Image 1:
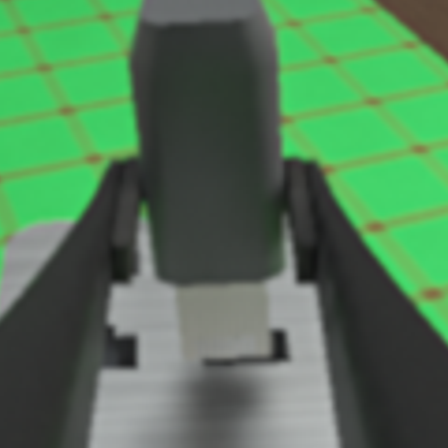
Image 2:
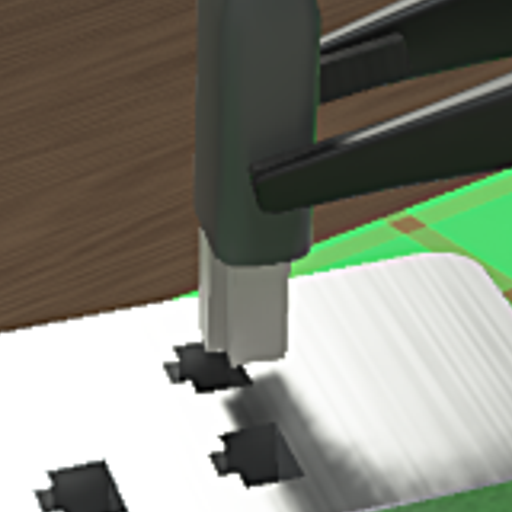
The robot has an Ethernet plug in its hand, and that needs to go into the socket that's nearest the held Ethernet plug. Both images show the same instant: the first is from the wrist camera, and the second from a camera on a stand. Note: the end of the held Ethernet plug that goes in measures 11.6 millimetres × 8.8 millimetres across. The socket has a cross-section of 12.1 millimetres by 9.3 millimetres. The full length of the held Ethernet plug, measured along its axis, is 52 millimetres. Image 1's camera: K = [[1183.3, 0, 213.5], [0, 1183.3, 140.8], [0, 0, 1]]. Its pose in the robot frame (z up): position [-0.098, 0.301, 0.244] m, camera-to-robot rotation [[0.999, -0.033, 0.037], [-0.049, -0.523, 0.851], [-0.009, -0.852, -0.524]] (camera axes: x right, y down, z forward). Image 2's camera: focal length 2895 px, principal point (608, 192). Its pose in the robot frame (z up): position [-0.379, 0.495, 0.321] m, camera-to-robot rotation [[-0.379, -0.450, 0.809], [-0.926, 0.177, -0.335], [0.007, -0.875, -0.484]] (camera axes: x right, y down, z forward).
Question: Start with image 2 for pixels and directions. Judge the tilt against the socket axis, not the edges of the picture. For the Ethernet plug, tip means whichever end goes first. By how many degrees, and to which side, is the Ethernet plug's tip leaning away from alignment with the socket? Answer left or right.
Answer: 4 degrees, left
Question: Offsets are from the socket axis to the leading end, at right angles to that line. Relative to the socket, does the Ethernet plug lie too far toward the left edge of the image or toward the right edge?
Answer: It lies too far toward the right edge.
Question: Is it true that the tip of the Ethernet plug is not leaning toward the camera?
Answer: Yes
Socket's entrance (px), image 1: (245, 346)
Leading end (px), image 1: (226, 341)
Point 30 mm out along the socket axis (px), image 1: (246, 164)
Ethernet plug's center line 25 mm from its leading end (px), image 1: (214, 194)
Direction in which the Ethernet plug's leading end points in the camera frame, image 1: [0.06, 0.81, 0.58]
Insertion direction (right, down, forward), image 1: [0.01, 0.85, 0.52]
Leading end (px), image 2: (248, 337)
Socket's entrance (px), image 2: (212, 365)
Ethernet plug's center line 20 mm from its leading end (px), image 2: (252, 193)
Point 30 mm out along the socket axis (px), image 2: (196, 145)
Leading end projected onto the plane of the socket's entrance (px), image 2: (250, 370)
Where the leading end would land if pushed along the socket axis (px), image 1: (226, 367)
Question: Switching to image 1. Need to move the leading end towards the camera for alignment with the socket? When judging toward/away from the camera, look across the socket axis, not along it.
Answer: No
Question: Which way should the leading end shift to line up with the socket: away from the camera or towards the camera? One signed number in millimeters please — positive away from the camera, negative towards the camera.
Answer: 4.1
